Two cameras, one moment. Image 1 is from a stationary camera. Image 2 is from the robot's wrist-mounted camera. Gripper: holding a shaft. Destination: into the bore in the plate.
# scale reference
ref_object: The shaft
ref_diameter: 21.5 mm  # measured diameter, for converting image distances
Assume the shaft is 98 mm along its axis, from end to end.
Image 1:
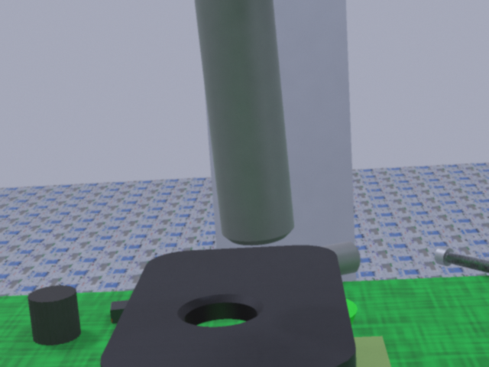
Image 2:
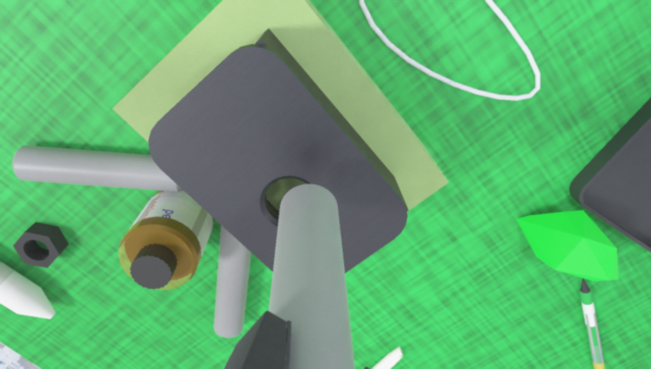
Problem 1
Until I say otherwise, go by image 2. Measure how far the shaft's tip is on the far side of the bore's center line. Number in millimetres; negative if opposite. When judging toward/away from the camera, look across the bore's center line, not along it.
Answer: -10.3
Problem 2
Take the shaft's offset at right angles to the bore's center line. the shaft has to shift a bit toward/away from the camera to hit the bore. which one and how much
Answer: away, 10.3 mm
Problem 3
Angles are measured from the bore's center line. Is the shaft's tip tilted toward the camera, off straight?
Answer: Yes.
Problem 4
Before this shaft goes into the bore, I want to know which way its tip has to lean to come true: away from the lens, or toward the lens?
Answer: Away from the lens
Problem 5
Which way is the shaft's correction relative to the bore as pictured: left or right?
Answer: Left
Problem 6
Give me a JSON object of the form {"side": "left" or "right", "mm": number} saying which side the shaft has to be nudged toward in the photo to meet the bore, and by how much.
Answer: {"side": "left", "mm": 7.7}
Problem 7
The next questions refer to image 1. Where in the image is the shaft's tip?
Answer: [258, 235]
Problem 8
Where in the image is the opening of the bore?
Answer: [220, 309]
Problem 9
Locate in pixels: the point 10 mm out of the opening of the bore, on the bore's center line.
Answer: [218, 277]
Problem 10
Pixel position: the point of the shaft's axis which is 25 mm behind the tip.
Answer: [249, 152]
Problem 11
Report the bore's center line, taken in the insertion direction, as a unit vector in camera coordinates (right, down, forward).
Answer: [0.07, 0.97, 0.22]
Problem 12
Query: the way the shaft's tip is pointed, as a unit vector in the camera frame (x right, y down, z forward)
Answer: [0.11, 0.96, 0.26]
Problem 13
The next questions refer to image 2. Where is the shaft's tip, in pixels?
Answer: [309, 206]
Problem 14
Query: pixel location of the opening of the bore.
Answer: [289, 203]
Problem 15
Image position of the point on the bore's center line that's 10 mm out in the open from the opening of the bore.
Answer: [288, 214]
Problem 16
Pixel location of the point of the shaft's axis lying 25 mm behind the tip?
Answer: [308, 246]
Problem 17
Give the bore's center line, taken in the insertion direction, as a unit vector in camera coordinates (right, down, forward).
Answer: [-0.02, -0.42, 0.91]
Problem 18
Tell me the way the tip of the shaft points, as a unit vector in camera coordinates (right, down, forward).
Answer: [-0.02, -0.48, 0.88]
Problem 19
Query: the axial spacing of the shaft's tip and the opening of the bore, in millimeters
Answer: 21.8
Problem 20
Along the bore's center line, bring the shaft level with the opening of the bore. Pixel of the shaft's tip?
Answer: [309, 182]
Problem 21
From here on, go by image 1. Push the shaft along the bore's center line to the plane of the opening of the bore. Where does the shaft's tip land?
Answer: [263, 305]
